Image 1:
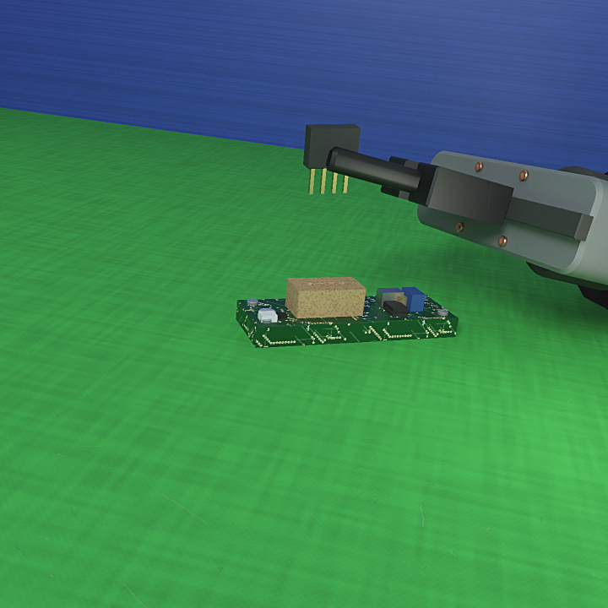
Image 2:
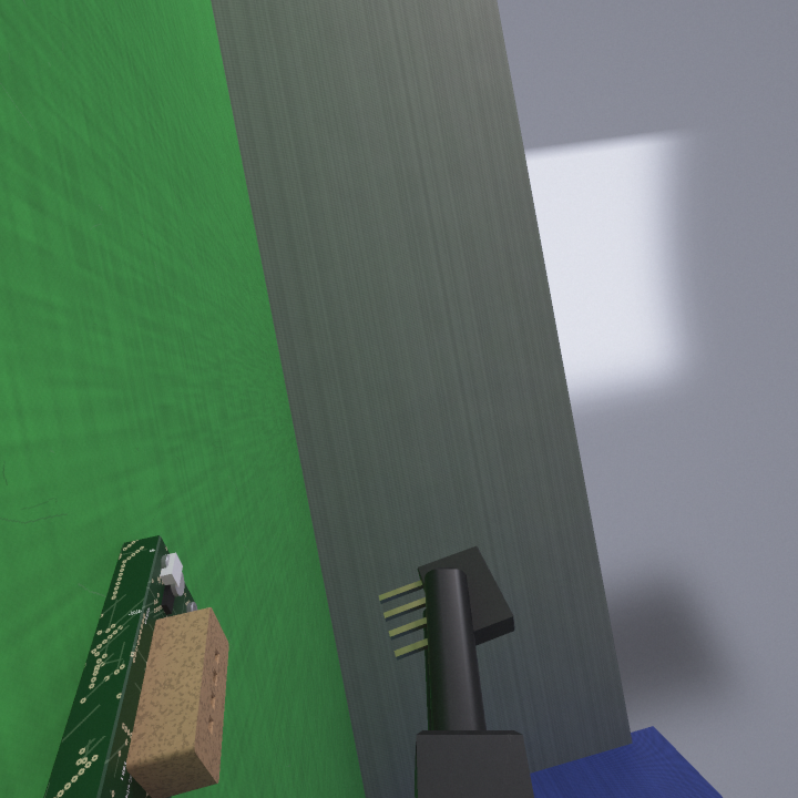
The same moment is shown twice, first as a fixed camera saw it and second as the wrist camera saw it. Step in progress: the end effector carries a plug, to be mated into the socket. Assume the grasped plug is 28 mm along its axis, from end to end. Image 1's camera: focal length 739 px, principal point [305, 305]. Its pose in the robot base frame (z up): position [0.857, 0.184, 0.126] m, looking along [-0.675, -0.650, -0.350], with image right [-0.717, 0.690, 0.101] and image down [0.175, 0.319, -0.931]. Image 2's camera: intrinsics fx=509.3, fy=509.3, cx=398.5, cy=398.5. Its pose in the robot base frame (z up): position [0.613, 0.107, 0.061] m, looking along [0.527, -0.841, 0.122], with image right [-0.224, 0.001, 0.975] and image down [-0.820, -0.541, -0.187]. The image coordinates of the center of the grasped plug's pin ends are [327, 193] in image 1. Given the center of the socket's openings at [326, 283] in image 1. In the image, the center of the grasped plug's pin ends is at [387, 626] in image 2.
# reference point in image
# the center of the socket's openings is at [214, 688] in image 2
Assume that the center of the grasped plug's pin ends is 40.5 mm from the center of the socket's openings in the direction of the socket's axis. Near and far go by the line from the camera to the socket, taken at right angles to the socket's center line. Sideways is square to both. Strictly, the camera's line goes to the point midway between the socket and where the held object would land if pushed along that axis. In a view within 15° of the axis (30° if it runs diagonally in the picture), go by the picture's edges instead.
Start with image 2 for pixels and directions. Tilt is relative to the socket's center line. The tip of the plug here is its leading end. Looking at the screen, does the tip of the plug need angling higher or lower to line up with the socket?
Higher
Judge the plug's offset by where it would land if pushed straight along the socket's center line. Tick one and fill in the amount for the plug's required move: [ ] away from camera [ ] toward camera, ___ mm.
Toward camera, 2.5 mm
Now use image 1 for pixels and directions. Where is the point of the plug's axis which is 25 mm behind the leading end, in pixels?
[332, 133]
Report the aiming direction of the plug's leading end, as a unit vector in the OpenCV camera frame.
[-0.07, 0.89, 0.46]
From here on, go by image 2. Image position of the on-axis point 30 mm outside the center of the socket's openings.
[346, 655]
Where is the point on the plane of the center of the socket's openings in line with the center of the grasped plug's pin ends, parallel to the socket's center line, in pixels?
[216, 668]
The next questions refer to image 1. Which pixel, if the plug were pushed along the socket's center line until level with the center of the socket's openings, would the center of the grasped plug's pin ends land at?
[317, 283]
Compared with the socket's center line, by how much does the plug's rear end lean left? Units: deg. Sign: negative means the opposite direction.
1
